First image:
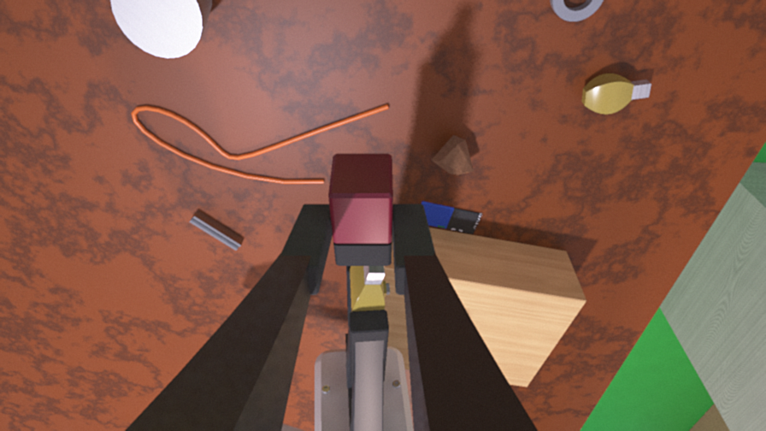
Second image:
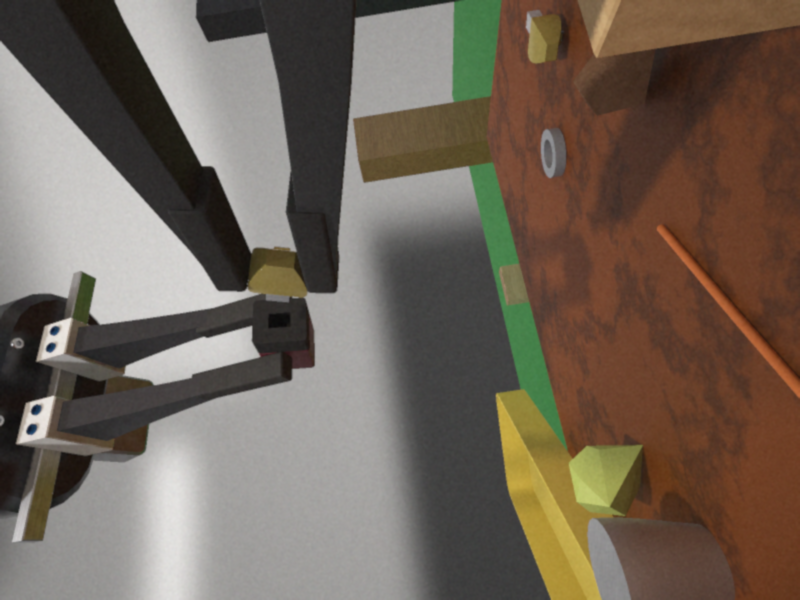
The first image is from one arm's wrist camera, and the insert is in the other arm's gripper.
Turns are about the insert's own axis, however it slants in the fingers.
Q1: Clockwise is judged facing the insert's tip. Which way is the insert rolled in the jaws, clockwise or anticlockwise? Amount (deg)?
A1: Anticlockwise, 1.0°
